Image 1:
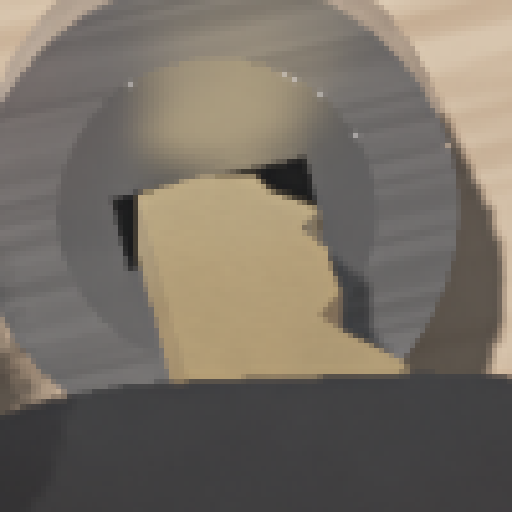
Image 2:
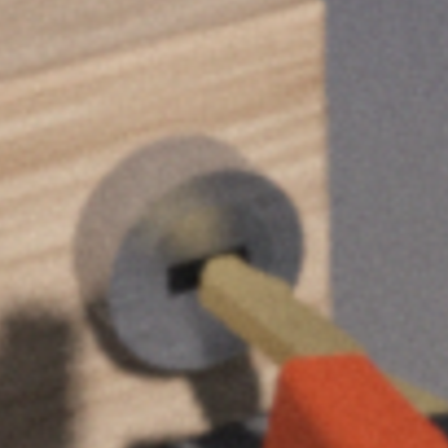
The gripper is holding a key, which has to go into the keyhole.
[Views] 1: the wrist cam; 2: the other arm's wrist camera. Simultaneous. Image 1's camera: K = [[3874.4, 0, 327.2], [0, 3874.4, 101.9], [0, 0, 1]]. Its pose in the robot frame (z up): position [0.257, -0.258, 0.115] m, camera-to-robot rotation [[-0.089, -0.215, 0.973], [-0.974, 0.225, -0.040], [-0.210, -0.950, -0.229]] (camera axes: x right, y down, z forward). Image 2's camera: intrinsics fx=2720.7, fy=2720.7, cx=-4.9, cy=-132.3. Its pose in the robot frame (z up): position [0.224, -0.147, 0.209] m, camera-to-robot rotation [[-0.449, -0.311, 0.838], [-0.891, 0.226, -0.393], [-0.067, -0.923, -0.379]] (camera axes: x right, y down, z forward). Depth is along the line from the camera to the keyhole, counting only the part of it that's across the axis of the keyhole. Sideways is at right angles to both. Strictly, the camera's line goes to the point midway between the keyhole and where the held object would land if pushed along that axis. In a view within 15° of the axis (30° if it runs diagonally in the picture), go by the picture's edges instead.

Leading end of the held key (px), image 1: (226, 206)
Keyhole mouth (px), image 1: (216, 213)
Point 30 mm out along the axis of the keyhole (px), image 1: (219, 423)
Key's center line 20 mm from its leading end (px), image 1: (271, 330)
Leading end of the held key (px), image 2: (219, 270)
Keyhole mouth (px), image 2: (208, 270)
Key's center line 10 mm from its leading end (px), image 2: (277, 316)
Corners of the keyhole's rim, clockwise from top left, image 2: (166, 266), (248, 243), (249, 274), (168, 298)
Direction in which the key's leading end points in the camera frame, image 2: [-0.47, -0.31, 0.83]
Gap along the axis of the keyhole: 1.3 mm
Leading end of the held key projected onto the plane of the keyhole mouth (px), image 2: (213, 264)
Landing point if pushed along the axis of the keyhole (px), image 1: (226, 198)
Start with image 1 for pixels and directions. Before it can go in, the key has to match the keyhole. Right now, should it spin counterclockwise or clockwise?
counterclockwise
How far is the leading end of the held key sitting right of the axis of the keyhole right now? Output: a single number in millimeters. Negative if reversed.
0.4
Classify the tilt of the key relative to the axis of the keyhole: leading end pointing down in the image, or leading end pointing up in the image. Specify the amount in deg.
1° down
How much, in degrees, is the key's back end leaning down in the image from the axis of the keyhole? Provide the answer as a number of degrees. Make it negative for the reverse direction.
-1
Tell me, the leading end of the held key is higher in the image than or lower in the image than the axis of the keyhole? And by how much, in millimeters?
0.7 mm higher
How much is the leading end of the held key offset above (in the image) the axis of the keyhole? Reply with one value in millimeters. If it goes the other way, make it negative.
0.7
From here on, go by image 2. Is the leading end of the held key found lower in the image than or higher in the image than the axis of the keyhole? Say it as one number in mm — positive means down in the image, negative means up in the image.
-0.8
